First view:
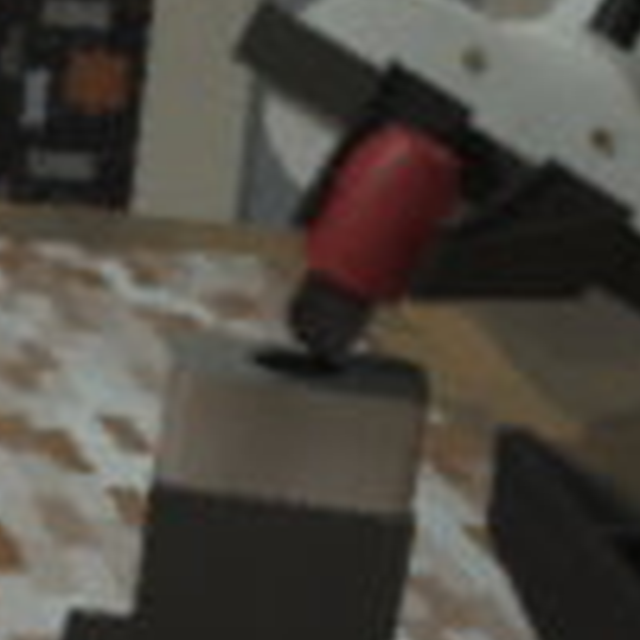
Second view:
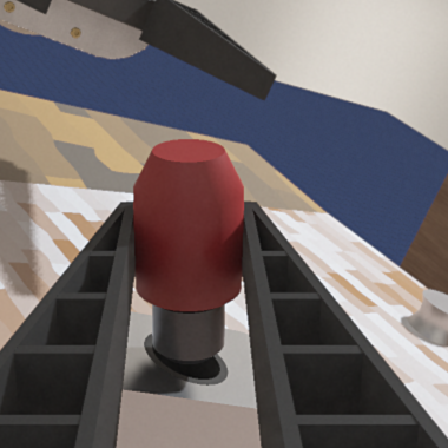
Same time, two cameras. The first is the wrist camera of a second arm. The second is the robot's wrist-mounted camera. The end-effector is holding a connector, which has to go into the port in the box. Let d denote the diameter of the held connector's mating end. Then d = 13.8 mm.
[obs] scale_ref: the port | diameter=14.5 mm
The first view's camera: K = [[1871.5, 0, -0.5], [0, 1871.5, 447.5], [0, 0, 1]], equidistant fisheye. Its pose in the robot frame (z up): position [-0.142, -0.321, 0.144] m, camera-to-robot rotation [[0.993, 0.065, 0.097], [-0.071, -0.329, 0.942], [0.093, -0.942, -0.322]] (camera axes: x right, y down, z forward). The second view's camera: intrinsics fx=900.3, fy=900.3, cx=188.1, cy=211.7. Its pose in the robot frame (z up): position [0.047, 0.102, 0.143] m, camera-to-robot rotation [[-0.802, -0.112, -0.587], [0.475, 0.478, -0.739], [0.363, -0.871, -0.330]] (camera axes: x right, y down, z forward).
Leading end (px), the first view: (311, 341)
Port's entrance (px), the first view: (298, 364)
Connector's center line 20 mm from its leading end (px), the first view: (367, 245)
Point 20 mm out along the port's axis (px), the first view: (313, 252)
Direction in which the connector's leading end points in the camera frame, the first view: [-0.42, 0.80, 0.42]
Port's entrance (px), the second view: (186, 357)
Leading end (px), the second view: (188, 350)
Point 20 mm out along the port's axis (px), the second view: (224, 271)
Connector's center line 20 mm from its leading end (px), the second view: (188, 256)
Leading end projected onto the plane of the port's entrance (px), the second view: (182, 365)
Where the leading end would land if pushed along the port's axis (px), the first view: (309, 360)

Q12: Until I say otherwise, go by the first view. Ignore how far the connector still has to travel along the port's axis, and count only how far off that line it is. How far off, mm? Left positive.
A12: -2 mm

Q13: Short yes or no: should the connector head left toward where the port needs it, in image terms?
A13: Yes

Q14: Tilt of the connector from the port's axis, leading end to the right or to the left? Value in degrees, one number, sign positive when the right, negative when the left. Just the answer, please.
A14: -21

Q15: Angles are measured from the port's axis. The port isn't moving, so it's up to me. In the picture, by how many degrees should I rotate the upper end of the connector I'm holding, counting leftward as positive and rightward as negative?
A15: 21°

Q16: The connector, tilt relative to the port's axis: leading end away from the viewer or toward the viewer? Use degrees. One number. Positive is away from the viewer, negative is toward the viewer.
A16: 4

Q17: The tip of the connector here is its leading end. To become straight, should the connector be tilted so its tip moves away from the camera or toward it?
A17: It should be tilted so its tip moves toward the camera.

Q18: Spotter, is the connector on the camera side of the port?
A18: No

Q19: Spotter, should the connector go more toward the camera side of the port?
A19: Yes

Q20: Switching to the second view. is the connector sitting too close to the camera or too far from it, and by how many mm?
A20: too close to the camera, 4 mm
